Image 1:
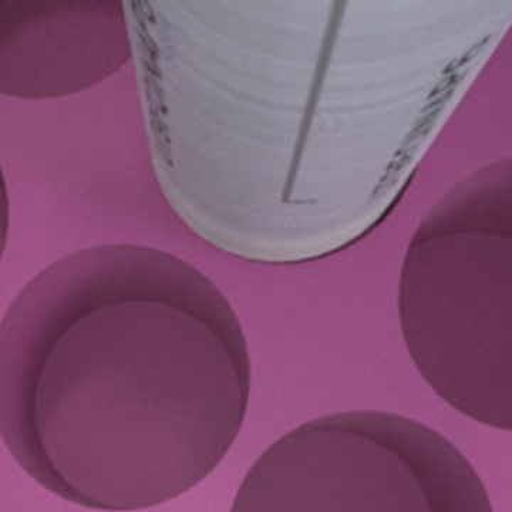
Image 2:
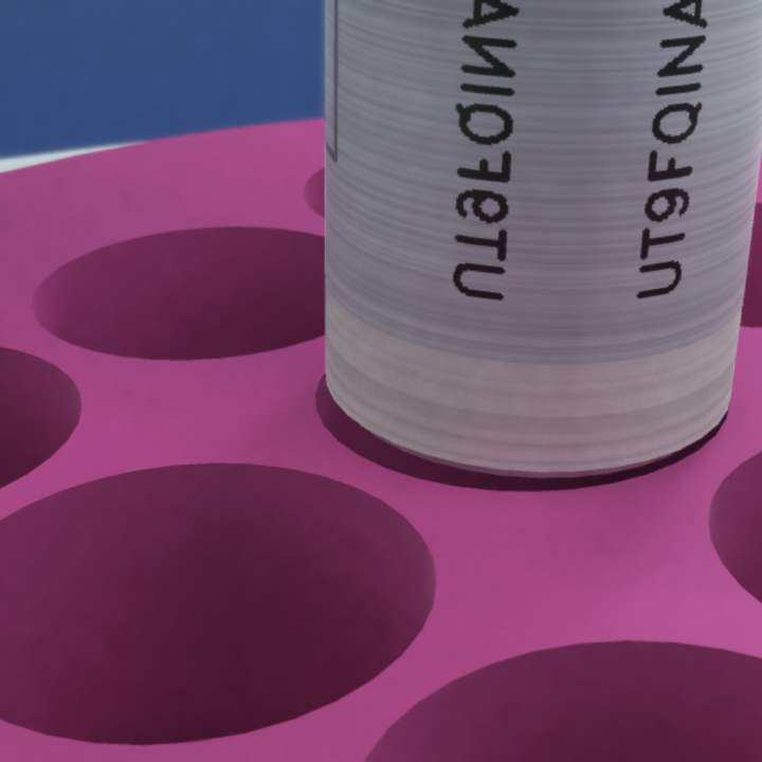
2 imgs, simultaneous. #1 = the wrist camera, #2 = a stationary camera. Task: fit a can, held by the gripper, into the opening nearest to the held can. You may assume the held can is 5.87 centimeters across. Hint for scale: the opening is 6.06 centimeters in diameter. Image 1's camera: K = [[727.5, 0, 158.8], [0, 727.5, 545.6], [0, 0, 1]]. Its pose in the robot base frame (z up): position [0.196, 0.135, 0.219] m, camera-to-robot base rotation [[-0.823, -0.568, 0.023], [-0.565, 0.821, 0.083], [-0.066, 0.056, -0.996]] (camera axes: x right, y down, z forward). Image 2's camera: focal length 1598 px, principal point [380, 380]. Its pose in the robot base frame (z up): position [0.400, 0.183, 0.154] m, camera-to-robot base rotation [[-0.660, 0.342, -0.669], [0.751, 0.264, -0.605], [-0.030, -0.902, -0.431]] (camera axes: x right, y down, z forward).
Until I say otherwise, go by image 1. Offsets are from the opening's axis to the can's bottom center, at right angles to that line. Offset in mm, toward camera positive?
1.1 mm

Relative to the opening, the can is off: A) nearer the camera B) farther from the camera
A

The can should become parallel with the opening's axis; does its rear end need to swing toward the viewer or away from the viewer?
Away

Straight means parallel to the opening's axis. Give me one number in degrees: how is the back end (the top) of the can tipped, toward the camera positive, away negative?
+3°

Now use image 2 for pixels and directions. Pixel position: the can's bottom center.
[525, 385]

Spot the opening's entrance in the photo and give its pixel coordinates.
[520, 390]

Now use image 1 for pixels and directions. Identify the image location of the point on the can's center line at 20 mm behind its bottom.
[291, 76]

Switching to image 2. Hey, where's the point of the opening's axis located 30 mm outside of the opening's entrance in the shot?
[521, 196]

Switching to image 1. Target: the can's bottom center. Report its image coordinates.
[281, 125]

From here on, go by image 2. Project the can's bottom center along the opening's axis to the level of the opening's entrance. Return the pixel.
[525, 394]

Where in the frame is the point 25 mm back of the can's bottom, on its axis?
[535, 225]

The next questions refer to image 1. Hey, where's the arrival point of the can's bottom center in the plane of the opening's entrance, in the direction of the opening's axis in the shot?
[280, 129]

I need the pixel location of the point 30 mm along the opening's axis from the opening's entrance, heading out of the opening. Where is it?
[304, 38]

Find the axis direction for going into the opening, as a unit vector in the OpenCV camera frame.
[0.07, -0.06, 1.00]

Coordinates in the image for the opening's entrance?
[286, 125]

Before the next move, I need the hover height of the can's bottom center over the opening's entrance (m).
0.0014 m
